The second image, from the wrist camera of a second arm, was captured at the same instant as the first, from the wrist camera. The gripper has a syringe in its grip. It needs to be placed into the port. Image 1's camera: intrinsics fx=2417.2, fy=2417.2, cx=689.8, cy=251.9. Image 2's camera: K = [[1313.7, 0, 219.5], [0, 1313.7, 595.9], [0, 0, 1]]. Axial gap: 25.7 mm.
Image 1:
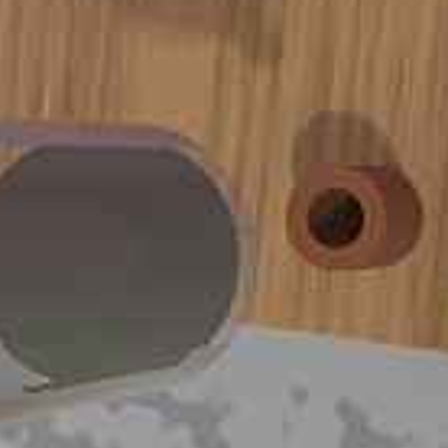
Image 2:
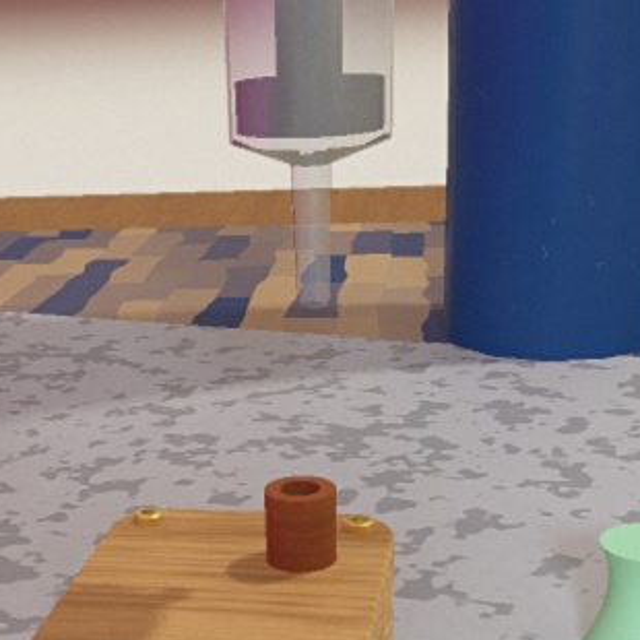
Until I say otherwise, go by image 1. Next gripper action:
Move the syringe 2.3 mm up in the image and 1.0 mm away from the camera. Then guide it straight in.
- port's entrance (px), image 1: (335, 218)
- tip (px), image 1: (238, 249)
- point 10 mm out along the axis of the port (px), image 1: (295, 220)
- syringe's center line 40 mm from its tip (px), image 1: (9, 267)
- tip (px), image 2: (312, 304)
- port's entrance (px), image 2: (300, 488)
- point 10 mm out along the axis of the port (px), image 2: (298, 420)
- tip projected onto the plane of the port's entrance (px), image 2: (316, 485)
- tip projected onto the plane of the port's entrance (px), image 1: (346, 242)
